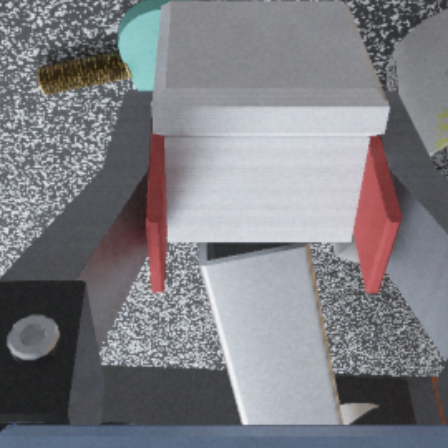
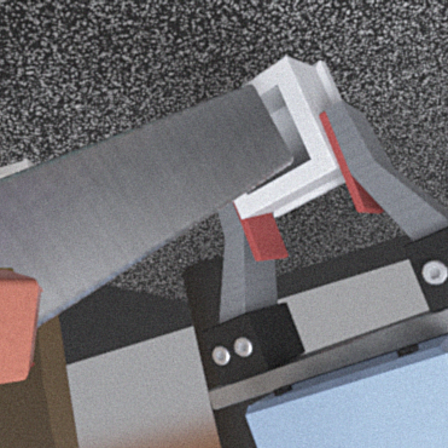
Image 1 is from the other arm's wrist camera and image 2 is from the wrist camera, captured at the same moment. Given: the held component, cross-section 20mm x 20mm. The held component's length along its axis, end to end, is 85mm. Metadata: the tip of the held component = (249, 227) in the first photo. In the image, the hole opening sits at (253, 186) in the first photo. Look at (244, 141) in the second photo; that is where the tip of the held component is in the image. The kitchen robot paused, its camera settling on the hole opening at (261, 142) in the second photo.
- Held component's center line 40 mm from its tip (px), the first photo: (286, 386)
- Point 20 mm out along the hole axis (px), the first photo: (248, 265)
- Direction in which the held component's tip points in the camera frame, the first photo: [-0.23, -0.88, -0.42]
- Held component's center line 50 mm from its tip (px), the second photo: (89, 221)
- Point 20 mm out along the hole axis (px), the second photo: (222, 140)
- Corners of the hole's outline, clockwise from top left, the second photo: (215, 125), (277, 83), (311, 159), (247, 195)
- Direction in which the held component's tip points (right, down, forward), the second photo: [0.51, -0.48, 0.72]
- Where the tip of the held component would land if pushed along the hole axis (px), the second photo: (262, 142)
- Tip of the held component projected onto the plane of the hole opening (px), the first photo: (252, 186)
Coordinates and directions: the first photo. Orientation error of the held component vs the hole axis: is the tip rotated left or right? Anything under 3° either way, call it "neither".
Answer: Left
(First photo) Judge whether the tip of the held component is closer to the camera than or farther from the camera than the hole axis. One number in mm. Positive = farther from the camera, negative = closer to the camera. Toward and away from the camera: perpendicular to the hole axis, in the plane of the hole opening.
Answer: -0.1
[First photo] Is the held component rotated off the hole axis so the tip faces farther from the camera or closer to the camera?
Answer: Farther
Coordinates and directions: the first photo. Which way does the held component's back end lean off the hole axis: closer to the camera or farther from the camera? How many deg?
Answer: Closer, 10°
